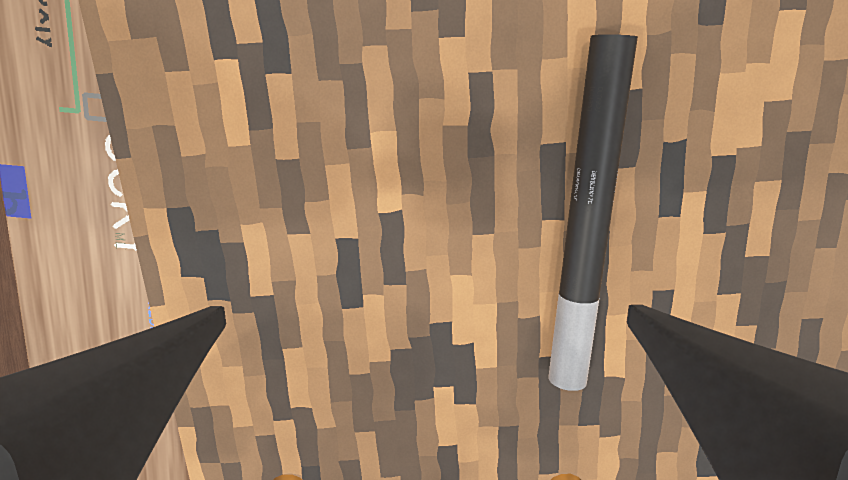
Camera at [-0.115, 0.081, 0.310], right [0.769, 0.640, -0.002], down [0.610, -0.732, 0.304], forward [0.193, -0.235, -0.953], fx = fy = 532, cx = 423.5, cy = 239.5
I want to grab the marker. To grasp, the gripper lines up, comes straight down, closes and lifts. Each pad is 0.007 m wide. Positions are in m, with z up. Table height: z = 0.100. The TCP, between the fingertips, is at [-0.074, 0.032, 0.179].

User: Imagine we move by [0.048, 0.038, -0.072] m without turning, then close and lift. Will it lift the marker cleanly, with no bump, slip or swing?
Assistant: Yes.

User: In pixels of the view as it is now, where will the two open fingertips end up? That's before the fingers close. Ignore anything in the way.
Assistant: [441, 240] and [714, 239]

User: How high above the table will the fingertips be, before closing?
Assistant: 0.007 m

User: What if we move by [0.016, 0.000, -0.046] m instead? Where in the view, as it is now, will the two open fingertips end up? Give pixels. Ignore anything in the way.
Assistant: [308, 284] and [611, 283]

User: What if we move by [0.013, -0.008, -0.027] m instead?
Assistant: [275, 319] and [609, 318]

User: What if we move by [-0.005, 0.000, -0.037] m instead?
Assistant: [253, 259] and [578, 258]

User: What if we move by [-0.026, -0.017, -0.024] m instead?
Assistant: [151, 271] and [500, 269]
